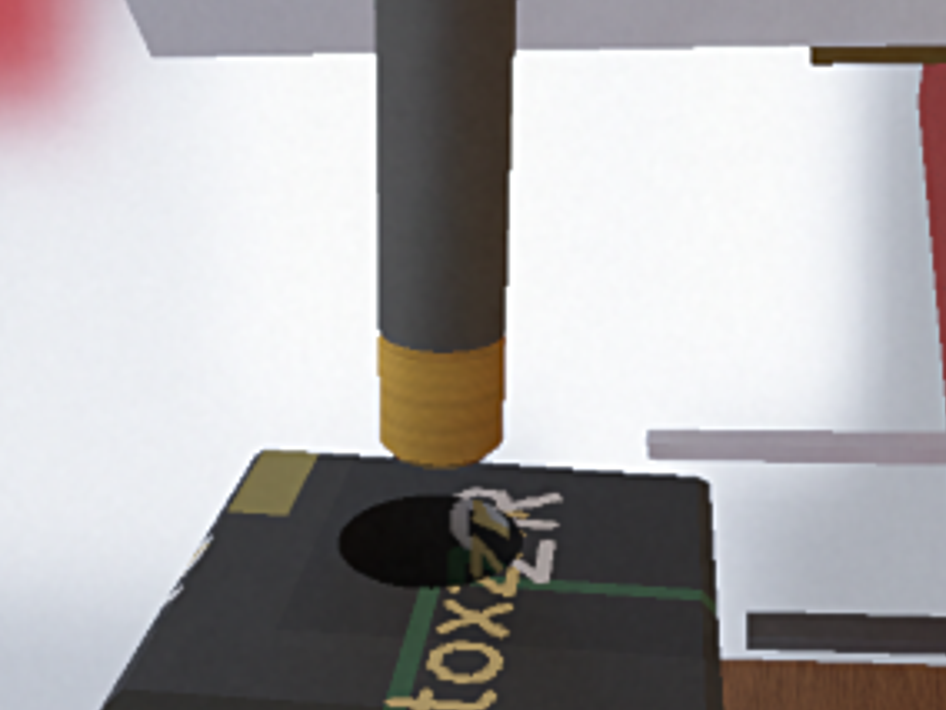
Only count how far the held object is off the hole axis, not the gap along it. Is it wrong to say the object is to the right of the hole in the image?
No

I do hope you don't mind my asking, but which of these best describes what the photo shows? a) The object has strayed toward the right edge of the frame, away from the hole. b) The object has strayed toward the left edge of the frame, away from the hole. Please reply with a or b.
a

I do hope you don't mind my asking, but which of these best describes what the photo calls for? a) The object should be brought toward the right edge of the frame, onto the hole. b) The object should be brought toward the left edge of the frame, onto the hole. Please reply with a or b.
b

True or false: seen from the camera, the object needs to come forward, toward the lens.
True

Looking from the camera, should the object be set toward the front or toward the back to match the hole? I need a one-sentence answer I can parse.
It should be set toward the front.
